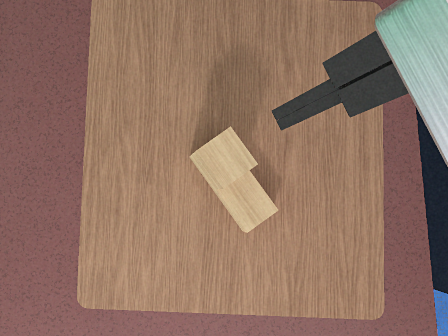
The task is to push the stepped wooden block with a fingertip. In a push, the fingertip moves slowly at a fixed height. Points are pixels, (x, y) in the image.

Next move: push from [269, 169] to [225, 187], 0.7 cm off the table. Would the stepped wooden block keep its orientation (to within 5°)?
No.
